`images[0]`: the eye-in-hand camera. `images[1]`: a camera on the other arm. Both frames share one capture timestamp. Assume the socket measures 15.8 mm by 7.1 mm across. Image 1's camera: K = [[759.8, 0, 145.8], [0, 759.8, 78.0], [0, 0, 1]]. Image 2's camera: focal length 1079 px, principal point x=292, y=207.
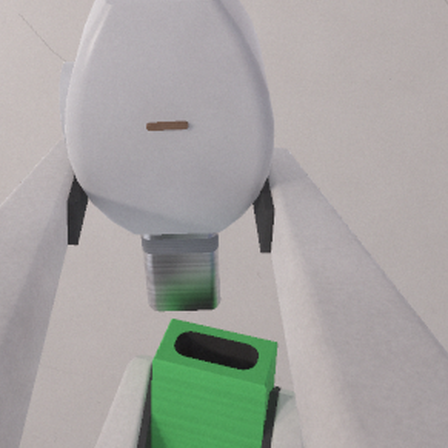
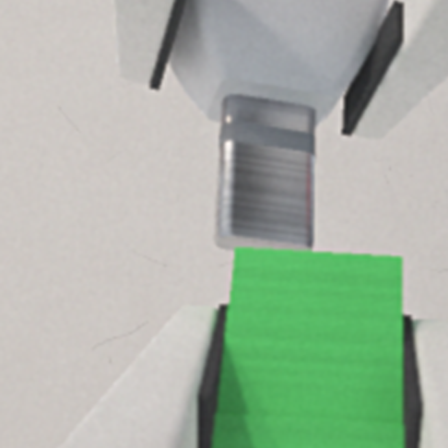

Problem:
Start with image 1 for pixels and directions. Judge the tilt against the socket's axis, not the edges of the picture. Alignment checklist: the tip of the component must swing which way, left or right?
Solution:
left
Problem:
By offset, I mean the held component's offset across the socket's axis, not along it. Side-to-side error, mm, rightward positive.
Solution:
-6.3 mm
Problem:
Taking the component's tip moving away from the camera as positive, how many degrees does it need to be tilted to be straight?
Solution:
-7°
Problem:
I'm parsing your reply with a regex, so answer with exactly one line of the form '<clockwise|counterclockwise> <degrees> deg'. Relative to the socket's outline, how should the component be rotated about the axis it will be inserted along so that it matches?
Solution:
clockwise 16 deg
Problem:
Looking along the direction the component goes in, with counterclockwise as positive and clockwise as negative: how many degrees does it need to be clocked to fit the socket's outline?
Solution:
-16°
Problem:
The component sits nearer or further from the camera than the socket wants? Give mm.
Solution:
Further, 5.9 mm.
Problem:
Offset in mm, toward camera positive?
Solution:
-5.9 mm
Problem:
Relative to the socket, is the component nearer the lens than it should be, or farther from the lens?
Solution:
Farther
